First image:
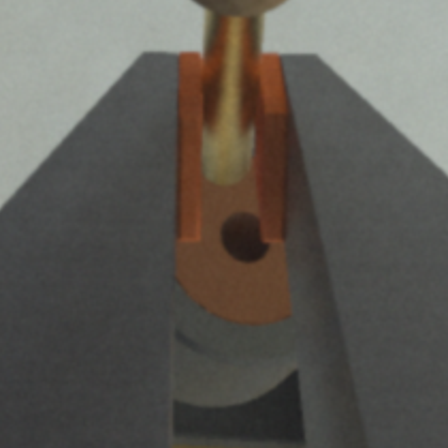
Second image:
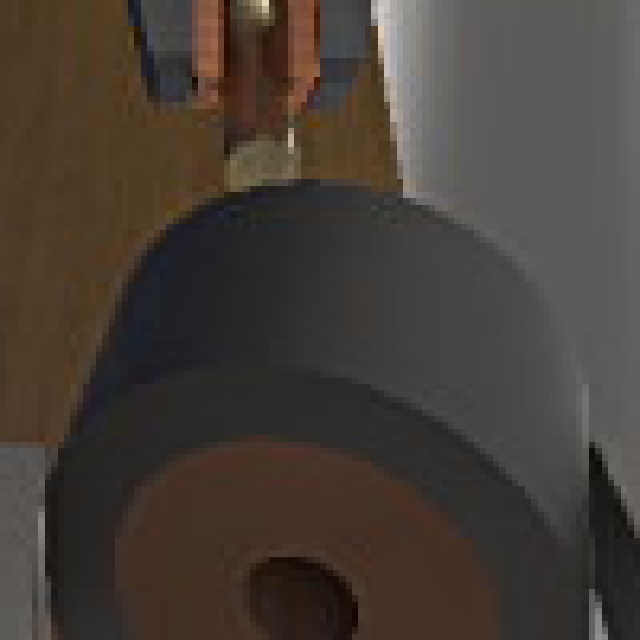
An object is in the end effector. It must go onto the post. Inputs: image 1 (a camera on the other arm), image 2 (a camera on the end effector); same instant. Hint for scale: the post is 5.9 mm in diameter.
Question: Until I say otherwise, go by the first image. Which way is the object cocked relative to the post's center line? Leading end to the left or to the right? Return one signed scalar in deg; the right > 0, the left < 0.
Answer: 15

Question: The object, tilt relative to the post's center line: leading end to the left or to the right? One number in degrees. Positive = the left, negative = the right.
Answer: -15
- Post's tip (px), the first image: [224, 160]
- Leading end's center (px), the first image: [245, 237]
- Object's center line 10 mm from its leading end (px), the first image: [223, 263]
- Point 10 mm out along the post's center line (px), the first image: [222, 194]
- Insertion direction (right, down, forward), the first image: [0.00, -0.57, -0.82]
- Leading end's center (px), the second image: [343, 383]
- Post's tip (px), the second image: [263, 170]
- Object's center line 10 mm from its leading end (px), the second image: [322, 490]
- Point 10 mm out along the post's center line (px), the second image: [274, 247]
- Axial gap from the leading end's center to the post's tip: 24 mm
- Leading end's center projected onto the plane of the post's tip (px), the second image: [303, 172]
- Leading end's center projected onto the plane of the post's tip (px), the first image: [253, 160]
